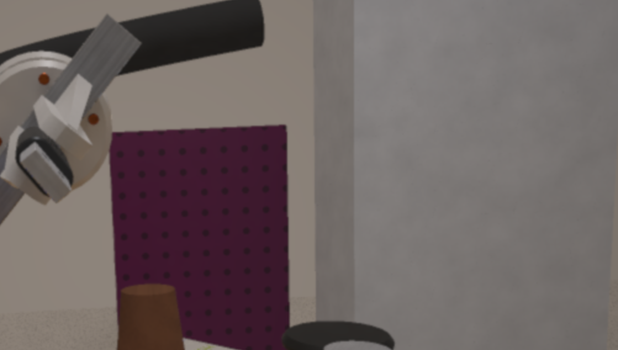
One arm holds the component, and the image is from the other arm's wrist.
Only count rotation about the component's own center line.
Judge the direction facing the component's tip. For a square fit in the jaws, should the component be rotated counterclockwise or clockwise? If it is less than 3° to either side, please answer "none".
Counterclockwise
